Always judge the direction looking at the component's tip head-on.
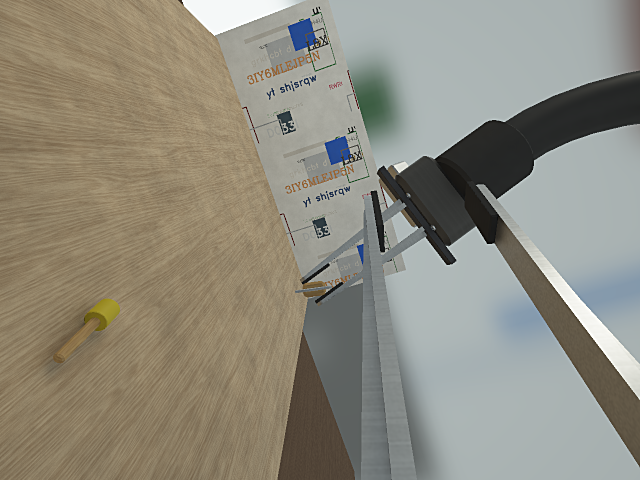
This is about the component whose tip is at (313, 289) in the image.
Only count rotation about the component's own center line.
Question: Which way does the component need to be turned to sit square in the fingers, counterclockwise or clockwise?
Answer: counterclockwise
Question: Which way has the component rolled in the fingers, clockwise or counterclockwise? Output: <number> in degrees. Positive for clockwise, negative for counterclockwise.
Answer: 28
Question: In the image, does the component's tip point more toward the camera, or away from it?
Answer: toward
